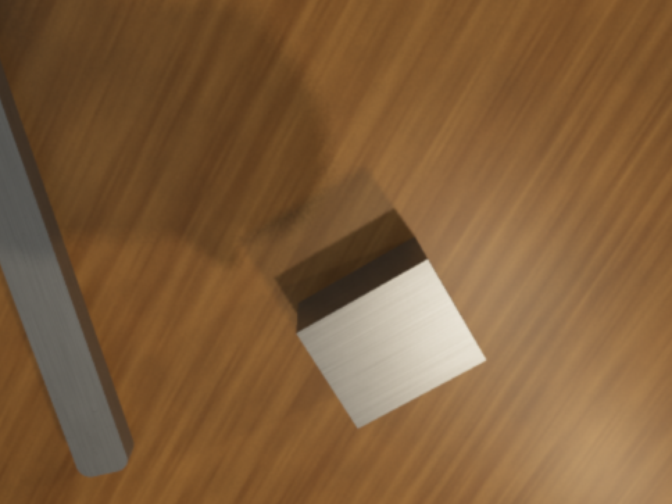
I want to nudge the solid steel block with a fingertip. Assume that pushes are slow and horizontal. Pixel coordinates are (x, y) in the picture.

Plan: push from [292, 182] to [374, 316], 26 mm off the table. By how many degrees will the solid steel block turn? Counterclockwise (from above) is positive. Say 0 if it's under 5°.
0
